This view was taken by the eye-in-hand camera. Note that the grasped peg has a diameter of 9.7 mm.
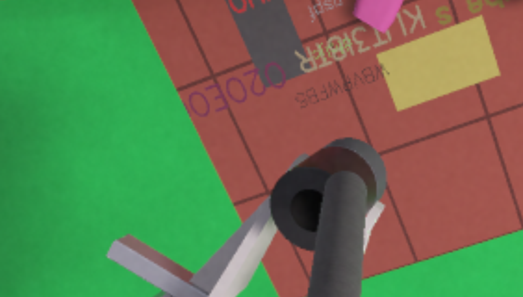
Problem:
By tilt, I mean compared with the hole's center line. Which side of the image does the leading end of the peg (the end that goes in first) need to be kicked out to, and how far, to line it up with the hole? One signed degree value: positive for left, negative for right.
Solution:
-11.6°
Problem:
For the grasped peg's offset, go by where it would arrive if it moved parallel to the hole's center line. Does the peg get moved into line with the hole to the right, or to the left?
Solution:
left
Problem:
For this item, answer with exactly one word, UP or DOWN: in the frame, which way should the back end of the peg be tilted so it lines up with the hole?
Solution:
UP
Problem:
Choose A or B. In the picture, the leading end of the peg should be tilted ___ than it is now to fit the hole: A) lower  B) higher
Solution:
A
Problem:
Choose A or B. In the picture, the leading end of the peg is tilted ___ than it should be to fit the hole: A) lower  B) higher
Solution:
B
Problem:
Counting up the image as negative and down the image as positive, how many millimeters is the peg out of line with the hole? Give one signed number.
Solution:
-6.1 mm
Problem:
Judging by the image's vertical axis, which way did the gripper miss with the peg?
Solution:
Up
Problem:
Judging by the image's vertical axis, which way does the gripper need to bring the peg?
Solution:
Down
